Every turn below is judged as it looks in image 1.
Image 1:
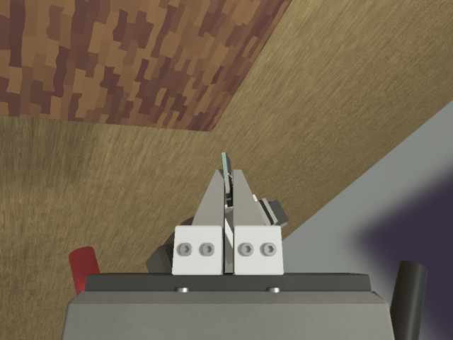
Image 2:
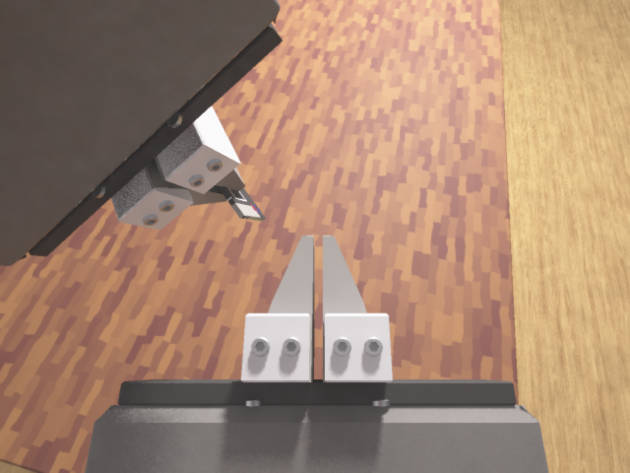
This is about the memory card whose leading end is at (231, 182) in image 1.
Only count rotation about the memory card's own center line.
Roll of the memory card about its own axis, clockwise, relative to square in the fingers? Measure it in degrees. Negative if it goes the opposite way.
-7
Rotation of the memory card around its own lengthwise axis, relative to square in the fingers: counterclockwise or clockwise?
counterclockwise
